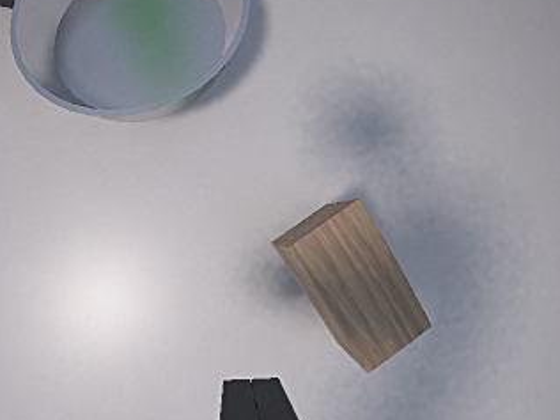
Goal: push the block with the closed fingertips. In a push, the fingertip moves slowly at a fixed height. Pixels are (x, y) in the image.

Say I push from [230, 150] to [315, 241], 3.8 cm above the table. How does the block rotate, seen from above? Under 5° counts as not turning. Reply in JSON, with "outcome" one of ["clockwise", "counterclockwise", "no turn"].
{"outcome": "no turn"}
